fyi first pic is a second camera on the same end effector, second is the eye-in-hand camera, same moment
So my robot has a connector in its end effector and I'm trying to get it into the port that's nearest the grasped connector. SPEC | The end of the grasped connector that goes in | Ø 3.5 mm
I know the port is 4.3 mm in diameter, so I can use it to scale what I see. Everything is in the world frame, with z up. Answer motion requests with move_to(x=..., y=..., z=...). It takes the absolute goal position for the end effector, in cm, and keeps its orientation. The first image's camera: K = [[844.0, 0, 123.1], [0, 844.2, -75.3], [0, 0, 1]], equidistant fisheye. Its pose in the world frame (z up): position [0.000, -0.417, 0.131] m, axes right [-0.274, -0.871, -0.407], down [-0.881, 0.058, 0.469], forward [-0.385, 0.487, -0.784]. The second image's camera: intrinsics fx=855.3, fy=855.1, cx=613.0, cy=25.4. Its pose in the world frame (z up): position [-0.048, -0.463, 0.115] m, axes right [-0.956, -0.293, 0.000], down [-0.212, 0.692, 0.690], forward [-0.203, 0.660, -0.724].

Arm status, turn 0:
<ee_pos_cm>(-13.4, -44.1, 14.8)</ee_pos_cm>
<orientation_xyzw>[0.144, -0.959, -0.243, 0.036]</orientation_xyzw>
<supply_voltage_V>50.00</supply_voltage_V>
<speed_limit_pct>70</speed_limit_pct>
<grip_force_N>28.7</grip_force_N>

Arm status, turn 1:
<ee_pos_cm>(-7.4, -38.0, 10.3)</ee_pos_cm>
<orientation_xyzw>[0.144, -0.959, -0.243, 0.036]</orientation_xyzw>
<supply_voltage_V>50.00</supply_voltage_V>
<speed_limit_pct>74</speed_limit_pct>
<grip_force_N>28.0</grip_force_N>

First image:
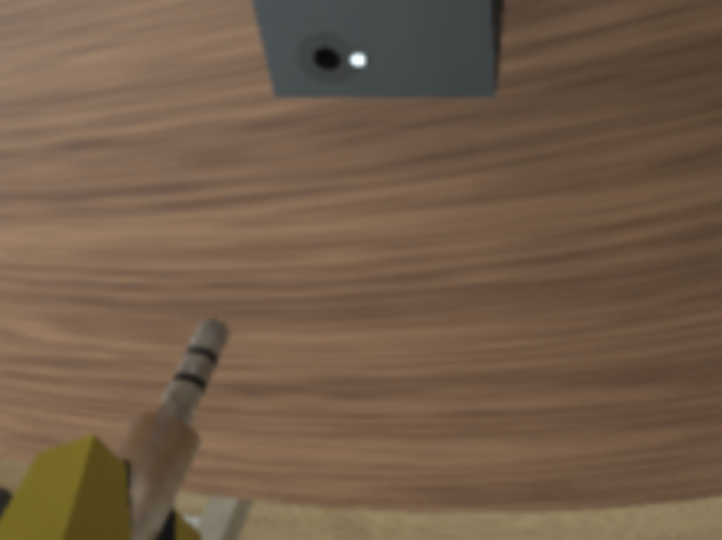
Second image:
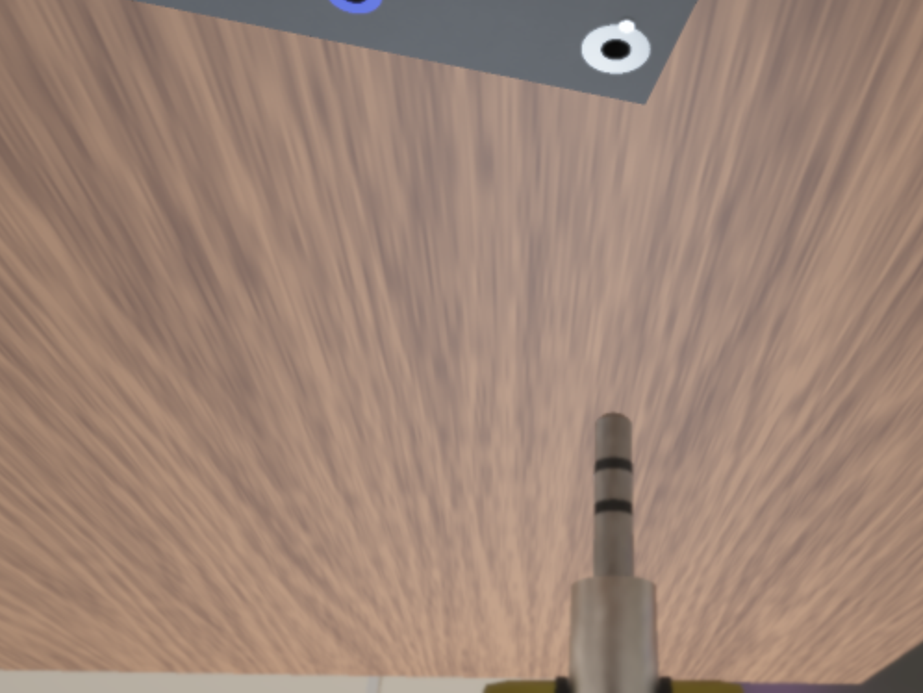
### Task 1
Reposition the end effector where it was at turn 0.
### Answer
move_to(x=-13.4, y=-44.1, z=14.8)

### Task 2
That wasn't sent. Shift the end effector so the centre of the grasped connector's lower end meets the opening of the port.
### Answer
move_to(x=-7.4, y=-38.0, z=5.3)

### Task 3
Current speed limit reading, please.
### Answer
74%
